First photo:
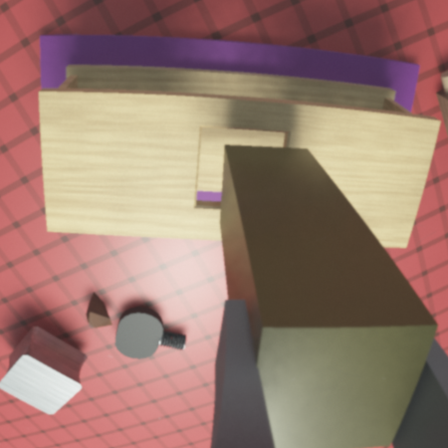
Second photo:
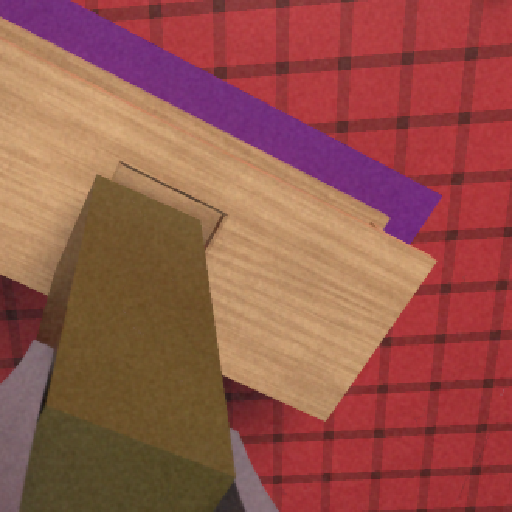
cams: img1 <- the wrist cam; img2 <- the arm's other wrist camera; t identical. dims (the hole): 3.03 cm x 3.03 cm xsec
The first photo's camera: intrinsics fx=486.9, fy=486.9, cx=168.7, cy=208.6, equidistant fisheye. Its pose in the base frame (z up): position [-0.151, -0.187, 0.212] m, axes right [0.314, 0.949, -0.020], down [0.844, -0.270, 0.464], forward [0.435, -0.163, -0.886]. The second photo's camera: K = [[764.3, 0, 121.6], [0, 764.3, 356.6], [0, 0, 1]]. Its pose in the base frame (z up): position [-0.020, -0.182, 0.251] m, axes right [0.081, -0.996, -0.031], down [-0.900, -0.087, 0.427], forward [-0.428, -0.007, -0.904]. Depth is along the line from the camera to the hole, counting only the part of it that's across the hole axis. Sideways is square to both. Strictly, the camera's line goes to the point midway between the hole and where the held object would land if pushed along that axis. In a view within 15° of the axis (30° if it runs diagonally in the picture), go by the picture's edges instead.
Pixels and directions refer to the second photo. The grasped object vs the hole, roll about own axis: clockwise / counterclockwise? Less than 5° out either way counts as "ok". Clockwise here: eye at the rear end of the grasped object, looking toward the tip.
ok

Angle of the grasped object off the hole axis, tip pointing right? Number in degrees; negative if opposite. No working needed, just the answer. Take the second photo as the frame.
0

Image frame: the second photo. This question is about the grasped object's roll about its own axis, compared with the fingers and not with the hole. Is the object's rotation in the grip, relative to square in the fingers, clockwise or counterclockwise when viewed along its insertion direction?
Counterclockwise

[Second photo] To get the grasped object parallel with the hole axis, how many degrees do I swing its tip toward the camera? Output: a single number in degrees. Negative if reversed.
-5

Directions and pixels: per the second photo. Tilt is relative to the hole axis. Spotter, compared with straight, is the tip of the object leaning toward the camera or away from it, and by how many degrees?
Toward the camera, 5°

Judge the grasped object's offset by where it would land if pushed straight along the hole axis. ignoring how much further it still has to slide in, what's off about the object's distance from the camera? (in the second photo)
it's too close

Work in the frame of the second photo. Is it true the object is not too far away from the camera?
Yes

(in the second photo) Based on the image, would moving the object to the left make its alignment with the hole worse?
Yes
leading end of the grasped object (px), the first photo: (263, 186)
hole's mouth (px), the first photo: (241, 170)
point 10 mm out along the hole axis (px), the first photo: (244, 182)
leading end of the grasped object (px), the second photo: (126, 245)
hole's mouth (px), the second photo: (147, 241)
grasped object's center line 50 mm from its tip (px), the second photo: (117, 344)
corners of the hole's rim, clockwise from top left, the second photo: (121, 165), (225, 216), (172, 312), (72, 266)
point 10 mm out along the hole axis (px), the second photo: (147, 253)
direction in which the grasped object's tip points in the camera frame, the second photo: [0.04, -0.51, 0.86]
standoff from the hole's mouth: 12 mm
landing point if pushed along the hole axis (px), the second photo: (127, 232)
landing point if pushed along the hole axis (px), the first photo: (257, 171)
